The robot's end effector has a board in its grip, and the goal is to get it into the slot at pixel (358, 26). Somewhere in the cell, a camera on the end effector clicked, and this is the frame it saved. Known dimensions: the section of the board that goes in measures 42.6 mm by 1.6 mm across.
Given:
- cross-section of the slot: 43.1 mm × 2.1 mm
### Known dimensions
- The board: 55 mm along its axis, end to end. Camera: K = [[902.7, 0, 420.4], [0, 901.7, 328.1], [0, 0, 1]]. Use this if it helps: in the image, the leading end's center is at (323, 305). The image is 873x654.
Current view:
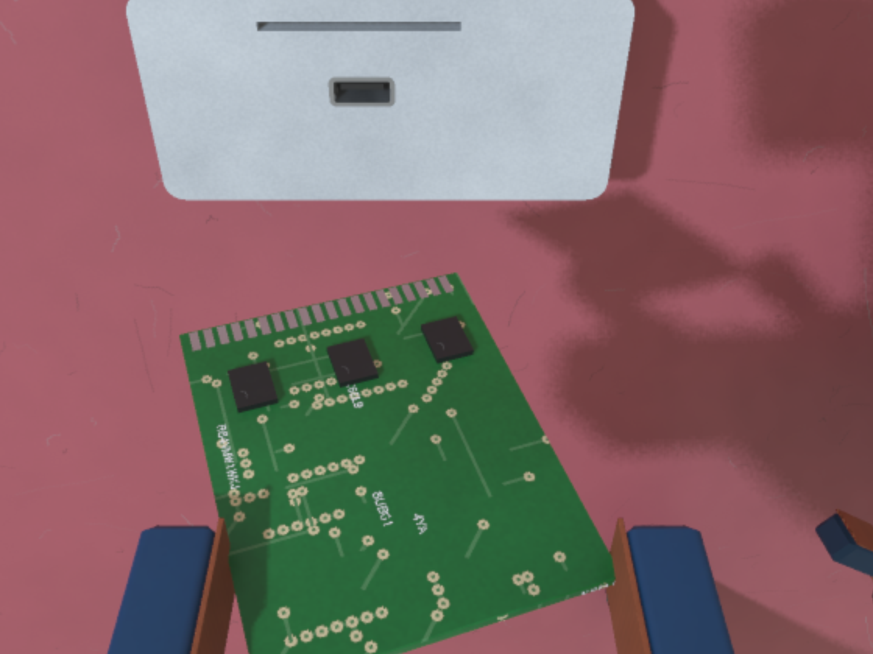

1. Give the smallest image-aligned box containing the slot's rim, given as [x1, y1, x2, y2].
[256, 21, 461, 31]

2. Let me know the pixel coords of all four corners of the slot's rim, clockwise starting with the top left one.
(256, 21), (461, 21), (461, 31), (257, 31)

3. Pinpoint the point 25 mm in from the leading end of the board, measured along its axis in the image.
(371, 432)

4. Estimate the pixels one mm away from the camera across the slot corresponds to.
4.6

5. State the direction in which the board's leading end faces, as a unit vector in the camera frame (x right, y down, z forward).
[-0.33, -0.69, 0.65]

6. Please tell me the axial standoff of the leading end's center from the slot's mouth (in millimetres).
81

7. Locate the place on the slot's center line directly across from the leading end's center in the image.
(329, 258)

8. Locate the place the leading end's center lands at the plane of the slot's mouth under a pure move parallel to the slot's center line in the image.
(353, 65)

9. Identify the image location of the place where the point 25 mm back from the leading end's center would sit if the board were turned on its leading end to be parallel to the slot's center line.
(307, 429)

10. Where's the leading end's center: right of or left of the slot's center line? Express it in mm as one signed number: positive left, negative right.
0

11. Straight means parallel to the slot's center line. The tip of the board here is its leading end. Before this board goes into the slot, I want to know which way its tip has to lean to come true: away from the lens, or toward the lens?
Away from the lens

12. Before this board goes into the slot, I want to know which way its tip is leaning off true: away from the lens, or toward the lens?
Toward the lens

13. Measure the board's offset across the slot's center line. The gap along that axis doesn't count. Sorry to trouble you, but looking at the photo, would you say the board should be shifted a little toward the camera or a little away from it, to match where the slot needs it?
toward
